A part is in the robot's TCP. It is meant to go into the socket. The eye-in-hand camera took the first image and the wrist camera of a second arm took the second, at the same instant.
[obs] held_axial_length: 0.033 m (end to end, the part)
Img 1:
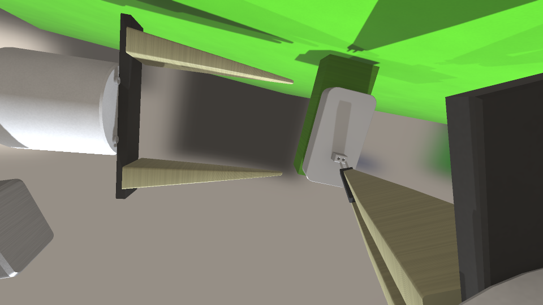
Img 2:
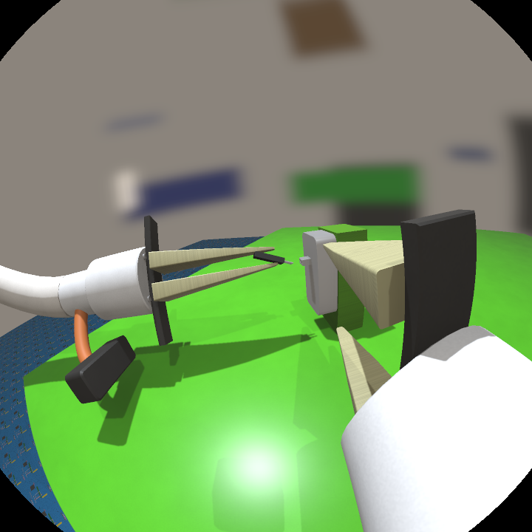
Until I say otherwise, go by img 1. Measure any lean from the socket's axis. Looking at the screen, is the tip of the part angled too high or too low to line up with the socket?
Too high
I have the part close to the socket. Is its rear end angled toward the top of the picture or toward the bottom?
Bottom
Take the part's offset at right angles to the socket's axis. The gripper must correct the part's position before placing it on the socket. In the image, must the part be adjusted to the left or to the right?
To the right
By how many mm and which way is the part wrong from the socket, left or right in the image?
1.5 mm left
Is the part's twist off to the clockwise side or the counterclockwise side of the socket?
counterclockwise
